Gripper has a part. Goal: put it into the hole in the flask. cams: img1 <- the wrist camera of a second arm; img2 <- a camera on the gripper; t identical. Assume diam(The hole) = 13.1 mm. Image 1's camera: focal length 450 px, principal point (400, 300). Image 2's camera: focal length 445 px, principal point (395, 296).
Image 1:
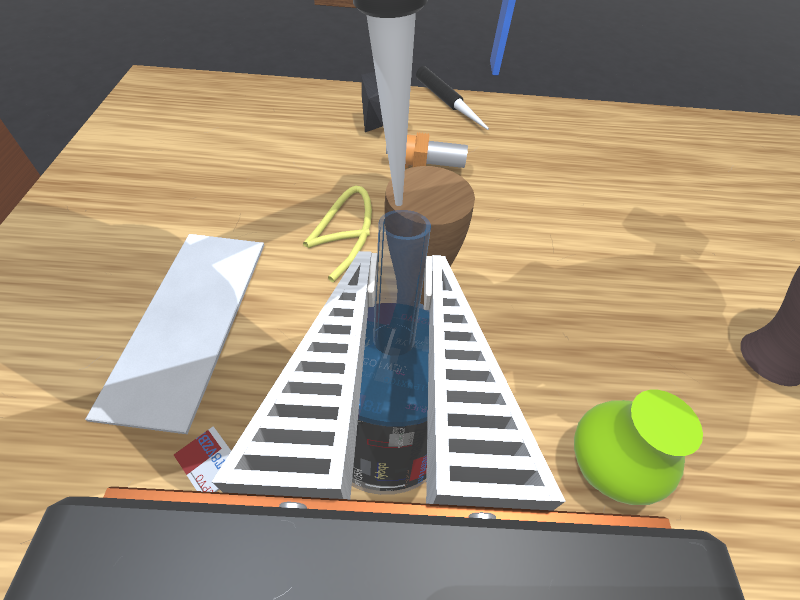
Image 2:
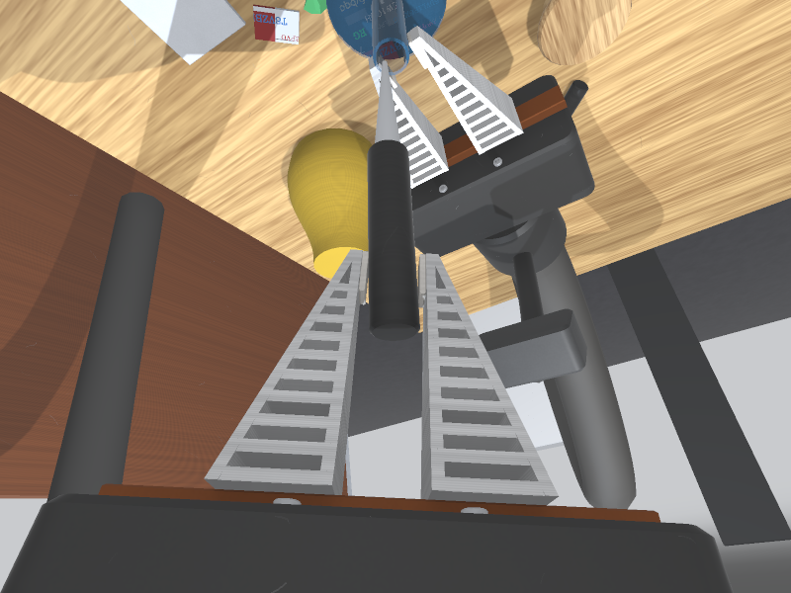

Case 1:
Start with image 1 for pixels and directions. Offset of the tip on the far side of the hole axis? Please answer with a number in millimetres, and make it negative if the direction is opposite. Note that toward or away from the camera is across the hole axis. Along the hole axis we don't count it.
1.9
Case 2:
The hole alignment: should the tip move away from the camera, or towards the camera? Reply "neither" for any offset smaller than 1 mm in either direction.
towards
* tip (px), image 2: (384, 62)
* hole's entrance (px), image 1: (404, 224)
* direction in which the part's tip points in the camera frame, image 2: [-0.04, -0.89, 0.45]
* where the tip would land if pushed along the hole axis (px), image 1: (397, 220)
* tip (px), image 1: (398, 203)
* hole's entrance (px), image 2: (391, 57)
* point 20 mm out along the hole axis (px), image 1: (410, 162)
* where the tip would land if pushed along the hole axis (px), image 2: (384, 56)
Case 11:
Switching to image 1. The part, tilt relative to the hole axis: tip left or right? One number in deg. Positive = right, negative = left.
5
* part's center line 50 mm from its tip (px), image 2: (387, 150)
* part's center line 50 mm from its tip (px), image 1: (391, 14)
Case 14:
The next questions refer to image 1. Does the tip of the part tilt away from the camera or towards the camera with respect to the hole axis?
away
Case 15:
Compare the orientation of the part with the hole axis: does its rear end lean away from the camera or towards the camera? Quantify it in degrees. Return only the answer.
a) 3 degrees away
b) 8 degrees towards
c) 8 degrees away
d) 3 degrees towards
b
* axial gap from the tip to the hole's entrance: 5.7 mm
